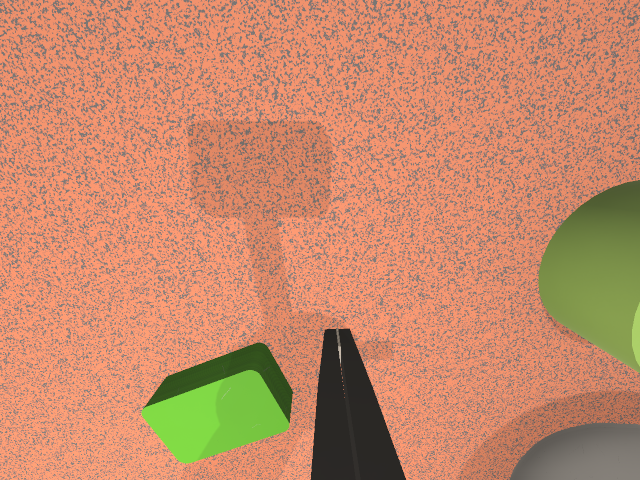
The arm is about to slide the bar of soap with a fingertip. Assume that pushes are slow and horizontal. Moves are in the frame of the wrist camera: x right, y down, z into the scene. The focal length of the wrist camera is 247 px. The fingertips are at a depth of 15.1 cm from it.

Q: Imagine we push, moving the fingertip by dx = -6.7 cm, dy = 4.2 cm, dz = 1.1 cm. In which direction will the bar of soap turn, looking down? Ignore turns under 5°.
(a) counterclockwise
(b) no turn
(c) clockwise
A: b

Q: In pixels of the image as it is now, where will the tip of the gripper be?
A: (233, 393)
